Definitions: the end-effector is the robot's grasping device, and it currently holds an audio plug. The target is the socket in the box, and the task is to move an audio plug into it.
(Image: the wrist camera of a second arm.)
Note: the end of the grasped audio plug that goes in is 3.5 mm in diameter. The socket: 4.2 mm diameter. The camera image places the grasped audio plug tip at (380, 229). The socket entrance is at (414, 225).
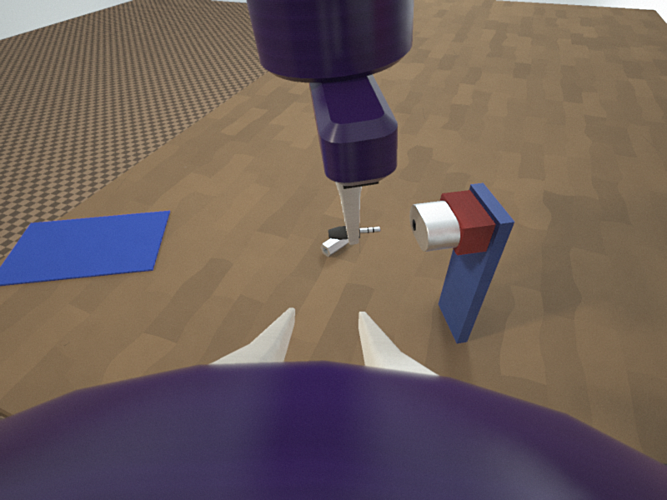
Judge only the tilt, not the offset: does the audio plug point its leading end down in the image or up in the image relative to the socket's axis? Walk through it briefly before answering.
Leading end at (380, 229)
30 mm back along its center line: (335, 233)
If it were straight, that would be at (335, 235)
The difference has a component of 1.6 px up in the image
At about 1.52 px/mm, that's 1.6 / 1.52 = 1.1 mm
Its back end leans asin(1.1 / 30) = 2° that way, so its leading end points down in the image
Answer: Down
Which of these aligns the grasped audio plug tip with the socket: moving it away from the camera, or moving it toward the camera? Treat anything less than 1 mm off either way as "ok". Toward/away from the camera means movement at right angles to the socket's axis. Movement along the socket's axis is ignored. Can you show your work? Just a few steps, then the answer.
Leading end at (380, 229), socket at (414, 225)
Gap along the axis ≈ 22.8 mm
Pushed straight in, it lands at (413, 225)
Its miss has a component of 1.2 px away from the camera
Scale that way ≈ 0.48 px/mm
Offset = 1.2 / 0.48 = 2.5 mm
Answer: Toward
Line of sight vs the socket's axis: 71 deg
